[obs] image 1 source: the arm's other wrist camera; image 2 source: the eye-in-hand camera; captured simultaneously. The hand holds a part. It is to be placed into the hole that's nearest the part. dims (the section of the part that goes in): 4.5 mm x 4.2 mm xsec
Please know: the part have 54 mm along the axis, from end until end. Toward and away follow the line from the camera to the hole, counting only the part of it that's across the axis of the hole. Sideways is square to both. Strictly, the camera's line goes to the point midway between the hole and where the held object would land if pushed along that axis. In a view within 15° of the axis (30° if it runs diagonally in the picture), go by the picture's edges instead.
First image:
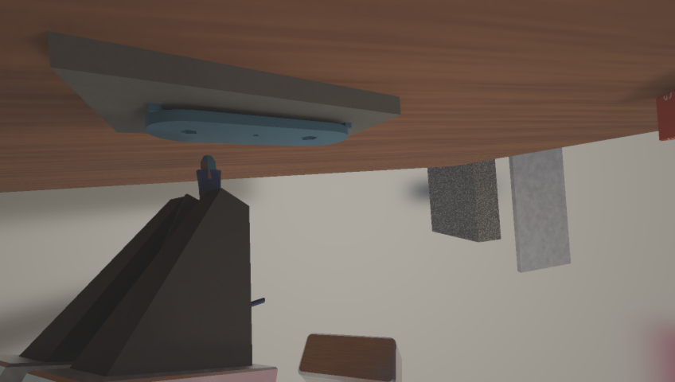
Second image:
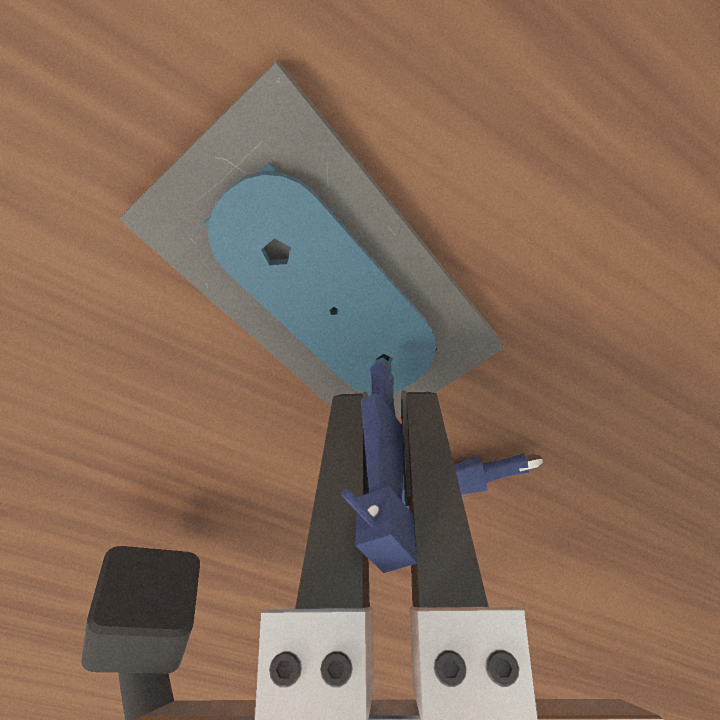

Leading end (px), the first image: (207, 156)
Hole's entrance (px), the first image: (189, 131)
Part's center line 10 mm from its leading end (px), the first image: (209, 185)
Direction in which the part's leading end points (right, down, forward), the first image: [-0.13, -0.99, 0.11]
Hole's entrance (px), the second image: (383, 361)
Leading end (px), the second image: (381, 361)
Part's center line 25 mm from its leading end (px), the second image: (383, 432)
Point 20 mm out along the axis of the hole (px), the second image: (392, 408)
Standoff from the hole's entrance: 7.3 mm
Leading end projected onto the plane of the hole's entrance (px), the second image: (379, 345)
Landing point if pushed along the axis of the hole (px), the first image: (206, 134)
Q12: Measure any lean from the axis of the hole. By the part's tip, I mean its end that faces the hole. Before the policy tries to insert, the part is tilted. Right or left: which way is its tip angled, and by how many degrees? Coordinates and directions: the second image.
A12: Right, 6 degrees
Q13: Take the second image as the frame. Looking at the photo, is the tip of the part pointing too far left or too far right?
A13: It's pointing too far right.
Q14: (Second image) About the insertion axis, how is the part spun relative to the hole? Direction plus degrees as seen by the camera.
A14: CW 9°
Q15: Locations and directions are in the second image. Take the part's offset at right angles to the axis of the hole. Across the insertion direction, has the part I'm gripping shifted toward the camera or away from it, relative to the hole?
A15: It has shifted toward the camera.
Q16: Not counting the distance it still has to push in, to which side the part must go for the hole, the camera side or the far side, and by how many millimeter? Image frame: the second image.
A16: To the far side, 5.3 mm.
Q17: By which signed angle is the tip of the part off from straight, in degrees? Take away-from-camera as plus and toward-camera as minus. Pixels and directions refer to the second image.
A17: -4°
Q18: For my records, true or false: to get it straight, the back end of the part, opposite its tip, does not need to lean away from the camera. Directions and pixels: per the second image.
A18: True
